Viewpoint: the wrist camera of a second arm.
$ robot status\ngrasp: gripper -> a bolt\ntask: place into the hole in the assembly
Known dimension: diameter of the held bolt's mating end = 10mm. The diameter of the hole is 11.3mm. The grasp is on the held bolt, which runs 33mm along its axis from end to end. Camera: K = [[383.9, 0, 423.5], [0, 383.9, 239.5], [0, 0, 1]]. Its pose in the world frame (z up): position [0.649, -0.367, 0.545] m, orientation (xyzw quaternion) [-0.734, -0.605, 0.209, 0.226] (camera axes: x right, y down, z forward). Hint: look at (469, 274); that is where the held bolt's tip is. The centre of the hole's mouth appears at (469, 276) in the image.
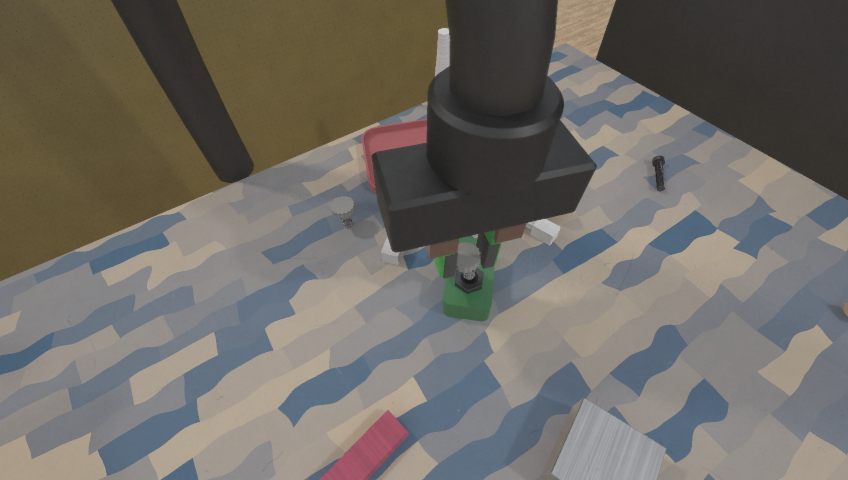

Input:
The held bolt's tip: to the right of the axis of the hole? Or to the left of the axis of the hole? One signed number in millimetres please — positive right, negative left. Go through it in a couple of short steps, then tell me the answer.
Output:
Tip at (469, 274), hole at (469, 276)
Gap along the axis ≈ 3.7 mm
Pushed straight in, it lands at (469, 277)
Its miss has a component of 0.3 px left
Scale that way ≈ 1.18 px/mm
Offset = 0.3 / 1.18 = 0.3 mm
Answer: -0.3
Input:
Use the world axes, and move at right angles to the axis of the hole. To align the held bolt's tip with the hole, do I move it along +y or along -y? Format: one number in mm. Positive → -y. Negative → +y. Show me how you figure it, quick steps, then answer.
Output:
Move right ≈ 0.3 mm, along [0.35, 0.94, 0.00]
Move to the far side ≈ 0.2 mm, along [-0.94, 0.35, 0.00]
y: 0.3 × 0.94 + 0.2 × 0.35 = 0.4 mm
Answer: -0.4
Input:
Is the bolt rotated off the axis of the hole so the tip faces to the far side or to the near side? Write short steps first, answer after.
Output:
If it were straight, the bolt would be seen about 31° from end-on
It's seen about 28° from end-on
Its top leans 31 - 28 = 3° to the near side, so its tip points to the far side
Answer: far side
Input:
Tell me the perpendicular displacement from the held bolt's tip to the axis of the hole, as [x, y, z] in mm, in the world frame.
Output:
[-0.1, 0.3, 0.0]
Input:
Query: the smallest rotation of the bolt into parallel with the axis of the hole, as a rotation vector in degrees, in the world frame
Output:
[-10, -1, 0]
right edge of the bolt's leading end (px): (474, 275)
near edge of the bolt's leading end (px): (468, 279)
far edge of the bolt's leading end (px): (469, 269)
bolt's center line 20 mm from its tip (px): (466, 263)
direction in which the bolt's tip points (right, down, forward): [0.19, 0.54, 0.82]
